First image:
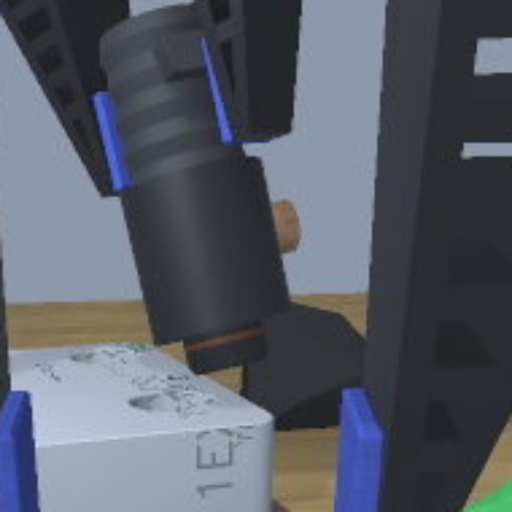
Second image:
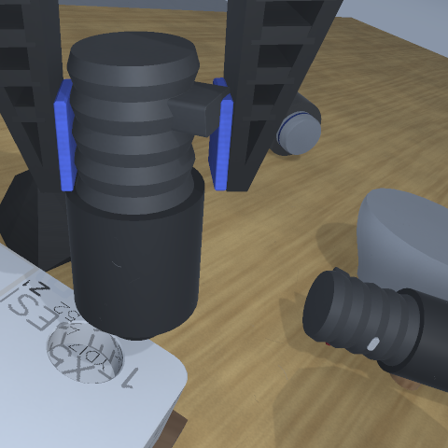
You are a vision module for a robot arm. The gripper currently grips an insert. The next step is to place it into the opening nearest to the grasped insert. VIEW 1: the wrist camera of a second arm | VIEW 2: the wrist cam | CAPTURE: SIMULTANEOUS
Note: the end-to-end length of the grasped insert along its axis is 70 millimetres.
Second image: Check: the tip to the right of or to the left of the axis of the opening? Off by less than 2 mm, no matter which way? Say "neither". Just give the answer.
right
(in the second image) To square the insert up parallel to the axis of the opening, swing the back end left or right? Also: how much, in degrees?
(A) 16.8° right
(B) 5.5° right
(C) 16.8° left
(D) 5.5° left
A
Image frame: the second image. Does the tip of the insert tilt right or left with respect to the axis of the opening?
right
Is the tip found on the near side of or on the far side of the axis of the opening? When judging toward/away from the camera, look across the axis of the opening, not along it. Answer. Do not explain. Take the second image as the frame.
far side
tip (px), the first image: [231, 367]
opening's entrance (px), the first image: [172, 400]
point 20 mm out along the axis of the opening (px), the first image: [172, 309]
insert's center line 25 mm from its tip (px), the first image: [206, 251]
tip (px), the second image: [136, 317]
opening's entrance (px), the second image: [86, 350]
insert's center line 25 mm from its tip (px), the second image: [135, 238]
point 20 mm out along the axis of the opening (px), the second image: [107, 291]
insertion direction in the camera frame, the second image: [-0.28, 0.82, 0.49]
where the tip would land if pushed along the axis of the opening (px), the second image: [128, 338]
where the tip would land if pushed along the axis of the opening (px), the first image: [231, 402]
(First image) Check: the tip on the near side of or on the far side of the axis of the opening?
near side
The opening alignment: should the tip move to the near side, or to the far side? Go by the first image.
far side
